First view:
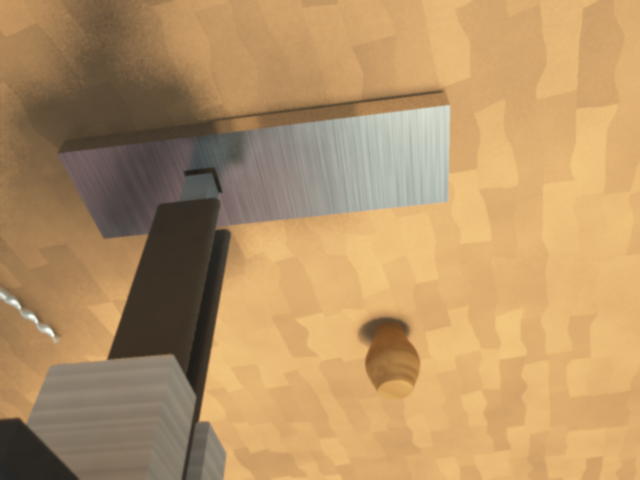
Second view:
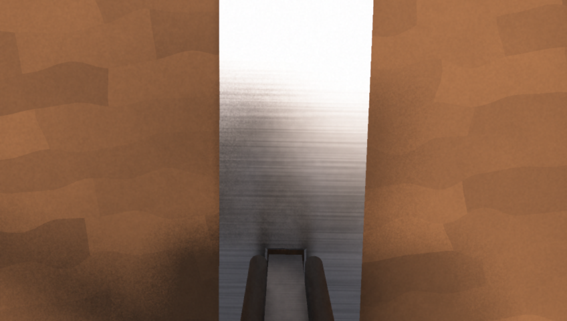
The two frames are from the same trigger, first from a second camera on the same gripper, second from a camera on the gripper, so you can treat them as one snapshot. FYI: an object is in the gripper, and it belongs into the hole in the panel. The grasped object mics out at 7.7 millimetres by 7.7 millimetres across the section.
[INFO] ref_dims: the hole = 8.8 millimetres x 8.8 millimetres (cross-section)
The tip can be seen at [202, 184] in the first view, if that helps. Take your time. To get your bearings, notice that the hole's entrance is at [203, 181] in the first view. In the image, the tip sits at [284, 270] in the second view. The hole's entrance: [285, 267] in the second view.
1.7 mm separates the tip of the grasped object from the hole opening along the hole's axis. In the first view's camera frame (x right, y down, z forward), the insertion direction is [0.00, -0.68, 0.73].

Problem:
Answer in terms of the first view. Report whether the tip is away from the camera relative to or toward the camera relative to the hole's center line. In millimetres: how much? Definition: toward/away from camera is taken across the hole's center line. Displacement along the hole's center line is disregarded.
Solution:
toward, 0.1 mm
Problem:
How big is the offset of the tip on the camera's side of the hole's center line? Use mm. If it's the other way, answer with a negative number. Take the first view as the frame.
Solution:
0.1
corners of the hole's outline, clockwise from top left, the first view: [185, 171], [214, 168], [221, 191], [193, 194]
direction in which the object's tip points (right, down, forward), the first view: [0.00, -0.68, 0.73]
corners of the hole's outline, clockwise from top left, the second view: [267, 249], [304, 250], [303, 285], [266, 285]
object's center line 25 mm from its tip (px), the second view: [285, 315]
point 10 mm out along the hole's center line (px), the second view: [285, 283]
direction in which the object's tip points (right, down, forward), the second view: [0.00, -0.16, 0.99]
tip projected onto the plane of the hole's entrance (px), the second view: [284, 267]
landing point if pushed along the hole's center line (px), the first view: [203, 181]
